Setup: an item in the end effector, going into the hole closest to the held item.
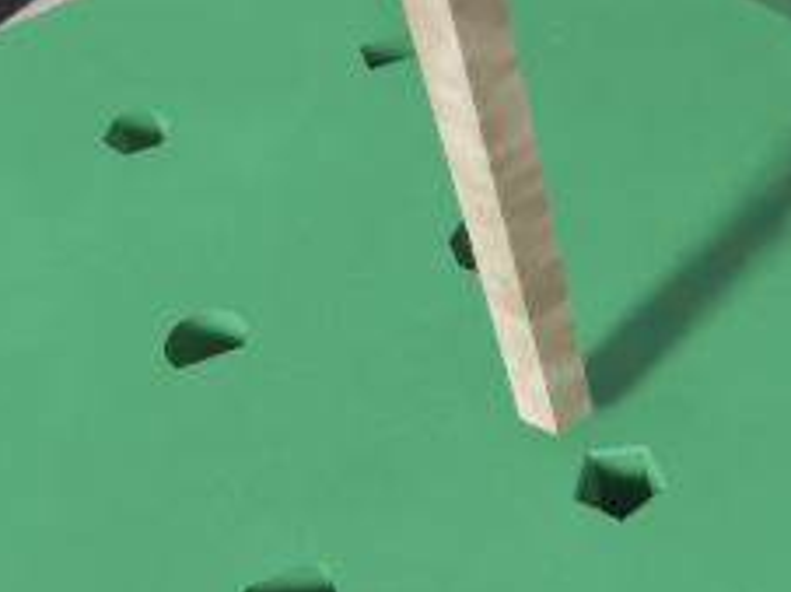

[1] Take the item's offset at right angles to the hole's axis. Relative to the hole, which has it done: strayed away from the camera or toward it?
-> away
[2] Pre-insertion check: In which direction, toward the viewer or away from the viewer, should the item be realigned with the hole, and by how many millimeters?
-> Toward the viewer, 9.4 mm
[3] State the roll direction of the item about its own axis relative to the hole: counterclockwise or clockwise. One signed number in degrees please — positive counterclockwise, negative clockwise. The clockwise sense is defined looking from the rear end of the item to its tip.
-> -1
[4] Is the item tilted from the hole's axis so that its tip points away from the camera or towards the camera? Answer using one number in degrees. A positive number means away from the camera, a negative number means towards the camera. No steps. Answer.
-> -1
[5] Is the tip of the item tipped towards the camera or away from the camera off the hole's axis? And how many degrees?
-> 1° towards
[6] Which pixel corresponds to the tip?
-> [556, 405]
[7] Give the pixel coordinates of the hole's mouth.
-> [619, 480]
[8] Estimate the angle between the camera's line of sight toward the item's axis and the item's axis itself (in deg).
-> 42
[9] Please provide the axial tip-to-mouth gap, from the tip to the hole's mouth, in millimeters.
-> 2.8
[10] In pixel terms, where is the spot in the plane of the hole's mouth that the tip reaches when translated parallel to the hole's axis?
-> [561, 422]
